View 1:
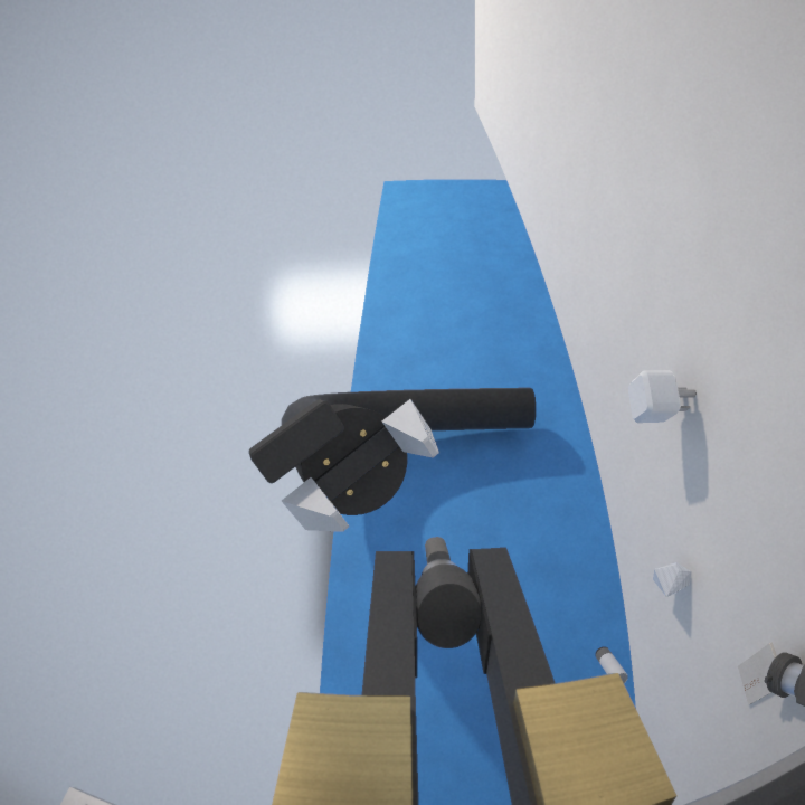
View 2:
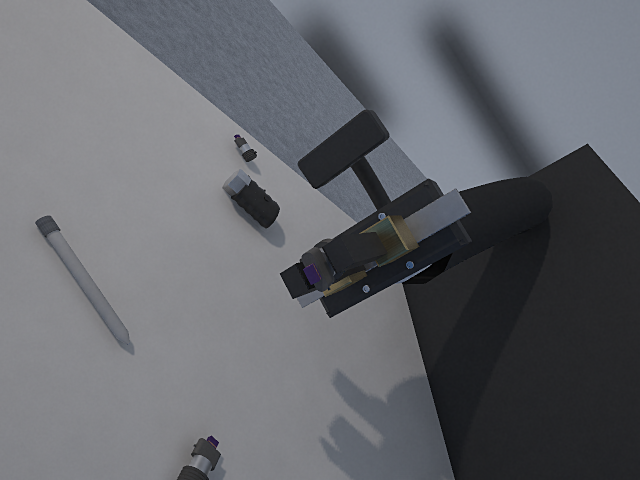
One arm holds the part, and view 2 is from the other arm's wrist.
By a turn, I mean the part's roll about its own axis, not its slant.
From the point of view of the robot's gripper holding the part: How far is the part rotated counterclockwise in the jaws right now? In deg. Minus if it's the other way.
6
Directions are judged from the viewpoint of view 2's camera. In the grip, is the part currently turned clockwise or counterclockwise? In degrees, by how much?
Clockwise, 6°
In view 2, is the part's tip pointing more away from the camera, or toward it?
Toward
